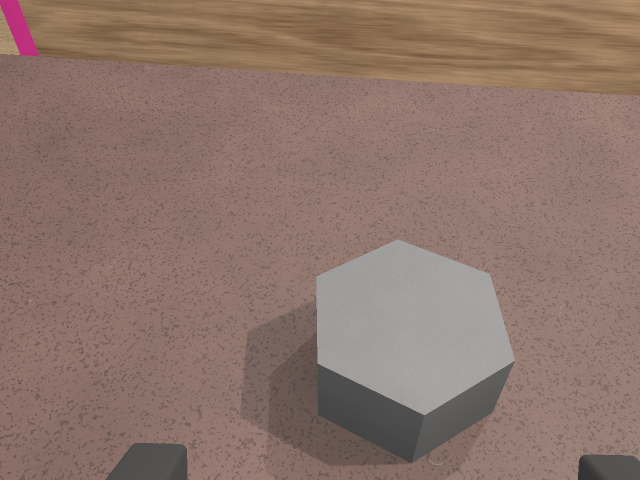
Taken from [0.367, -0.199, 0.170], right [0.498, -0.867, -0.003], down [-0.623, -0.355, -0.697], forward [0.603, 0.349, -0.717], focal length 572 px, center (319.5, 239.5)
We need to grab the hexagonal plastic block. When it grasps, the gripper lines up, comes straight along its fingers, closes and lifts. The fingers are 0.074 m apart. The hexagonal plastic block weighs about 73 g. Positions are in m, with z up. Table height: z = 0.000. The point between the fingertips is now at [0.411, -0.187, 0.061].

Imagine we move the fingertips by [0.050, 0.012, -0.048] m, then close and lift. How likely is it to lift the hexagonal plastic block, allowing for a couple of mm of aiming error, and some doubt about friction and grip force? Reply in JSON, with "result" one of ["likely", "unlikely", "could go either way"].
{"result": "likely"}

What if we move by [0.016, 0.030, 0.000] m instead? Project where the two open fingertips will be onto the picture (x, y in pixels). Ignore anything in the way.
[130, 342] and [458, 349]

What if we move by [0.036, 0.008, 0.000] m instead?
[260, 316] and [578, 323]

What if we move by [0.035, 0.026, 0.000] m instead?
[196, 289] and [500, 295]

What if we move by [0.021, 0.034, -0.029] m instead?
[155, 381] and [429, 387]

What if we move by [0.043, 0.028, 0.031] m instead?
[188, 171] and [536, 176]

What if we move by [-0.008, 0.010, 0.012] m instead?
[103, 450] and [530, 461]
